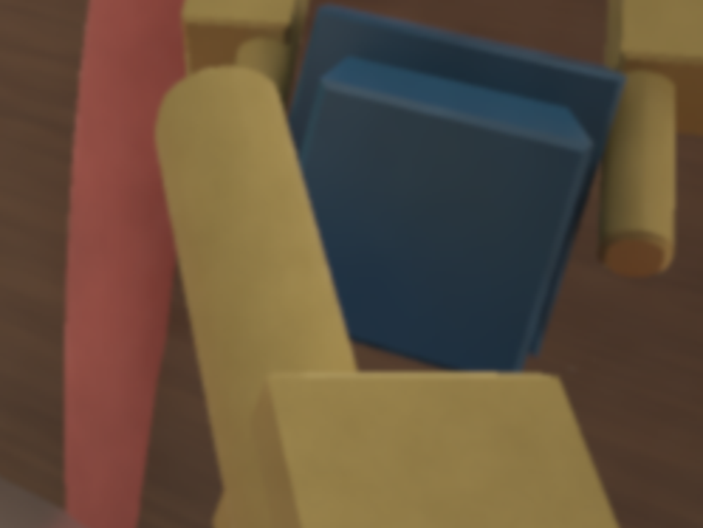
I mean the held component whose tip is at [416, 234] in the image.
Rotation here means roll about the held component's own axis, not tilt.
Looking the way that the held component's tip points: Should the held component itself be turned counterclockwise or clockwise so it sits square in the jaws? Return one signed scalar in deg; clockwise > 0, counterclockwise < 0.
8.7
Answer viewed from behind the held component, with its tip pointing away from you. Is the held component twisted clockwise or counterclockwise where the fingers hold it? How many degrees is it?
Counterclockwise, 8.7 deg
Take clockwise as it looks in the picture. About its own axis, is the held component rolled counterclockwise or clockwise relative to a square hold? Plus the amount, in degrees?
Clockwise, 8.7 deg
